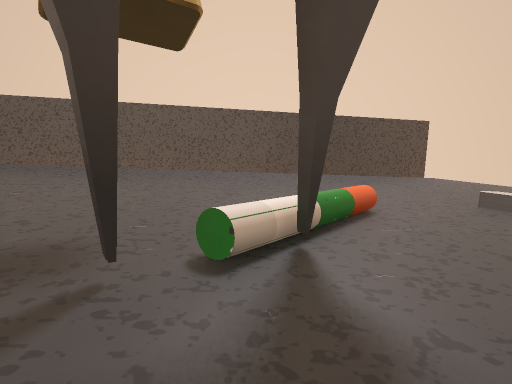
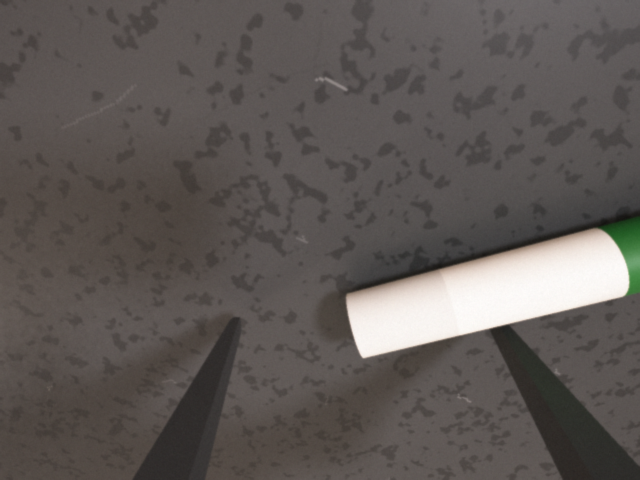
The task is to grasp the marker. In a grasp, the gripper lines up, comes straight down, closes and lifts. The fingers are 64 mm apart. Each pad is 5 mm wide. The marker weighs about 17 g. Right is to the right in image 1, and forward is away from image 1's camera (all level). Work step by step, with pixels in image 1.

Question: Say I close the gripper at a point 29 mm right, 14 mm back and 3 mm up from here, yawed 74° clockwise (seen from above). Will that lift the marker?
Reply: Open fingertips: (236, 229) and (471, 280)
Their height above the table: 8 mm
Way in: a finger hits the marker at (229, 206).
Answer: No
